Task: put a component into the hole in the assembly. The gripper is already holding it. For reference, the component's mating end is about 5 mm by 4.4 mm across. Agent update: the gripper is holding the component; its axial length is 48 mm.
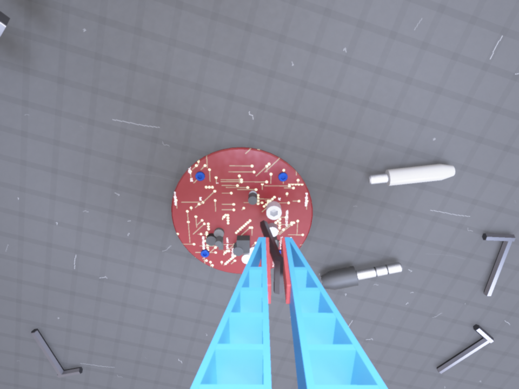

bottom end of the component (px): (263, 223)
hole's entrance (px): (273, 212)
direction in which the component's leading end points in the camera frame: [-0.15, -0.34, 0.93]
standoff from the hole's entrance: 0.24 cm
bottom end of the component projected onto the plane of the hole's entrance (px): (263, 221)
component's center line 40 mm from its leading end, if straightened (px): (264, 262)
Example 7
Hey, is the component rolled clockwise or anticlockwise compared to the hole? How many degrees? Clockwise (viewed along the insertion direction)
Can't tell exactly from this view: probably between 15° clockwise and 17° anticlockwise. I'd look again from closer, or from another side.
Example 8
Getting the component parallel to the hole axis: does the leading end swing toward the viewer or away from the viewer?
toward
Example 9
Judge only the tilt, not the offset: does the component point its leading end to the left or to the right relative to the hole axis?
left
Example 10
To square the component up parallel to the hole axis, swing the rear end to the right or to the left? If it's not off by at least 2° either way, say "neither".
left
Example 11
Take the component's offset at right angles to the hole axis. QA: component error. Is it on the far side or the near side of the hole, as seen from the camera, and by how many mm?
Far side, 5.6 mm
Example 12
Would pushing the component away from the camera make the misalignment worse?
Yes
